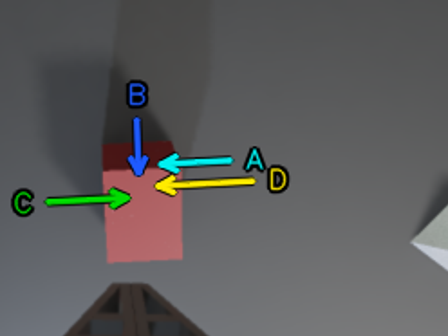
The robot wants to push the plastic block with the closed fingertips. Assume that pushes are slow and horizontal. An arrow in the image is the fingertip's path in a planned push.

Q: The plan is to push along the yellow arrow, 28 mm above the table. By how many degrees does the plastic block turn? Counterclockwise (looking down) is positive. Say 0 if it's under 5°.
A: 12
